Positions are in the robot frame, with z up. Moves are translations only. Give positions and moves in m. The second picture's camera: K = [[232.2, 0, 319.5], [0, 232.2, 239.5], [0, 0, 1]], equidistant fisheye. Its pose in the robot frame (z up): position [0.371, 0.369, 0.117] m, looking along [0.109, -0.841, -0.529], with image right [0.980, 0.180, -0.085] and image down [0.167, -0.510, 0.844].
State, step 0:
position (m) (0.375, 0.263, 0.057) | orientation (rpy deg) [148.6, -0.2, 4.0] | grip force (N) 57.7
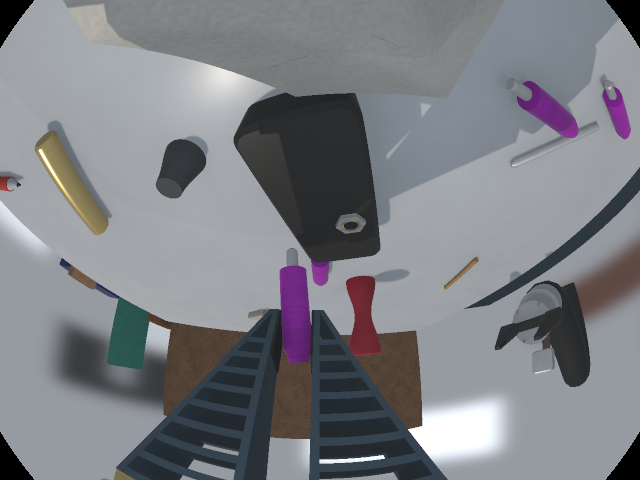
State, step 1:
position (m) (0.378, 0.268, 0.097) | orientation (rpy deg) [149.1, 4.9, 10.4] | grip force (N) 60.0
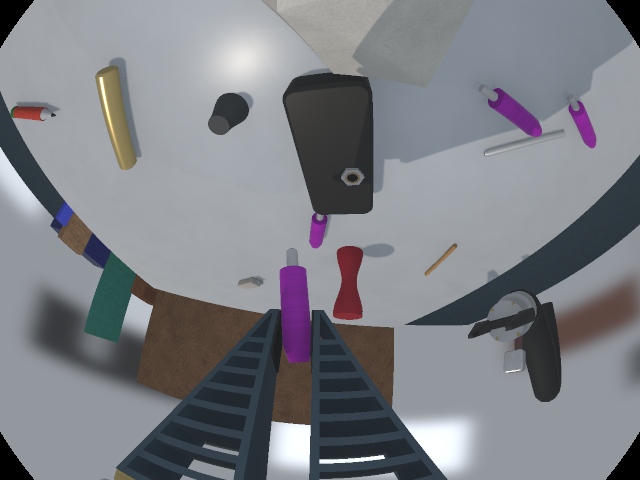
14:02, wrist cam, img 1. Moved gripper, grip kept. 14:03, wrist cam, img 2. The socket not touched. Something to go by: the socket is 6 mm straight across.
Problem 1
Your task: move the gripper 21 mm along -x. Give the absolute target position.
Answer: (0.357, 0.268, 0.097)
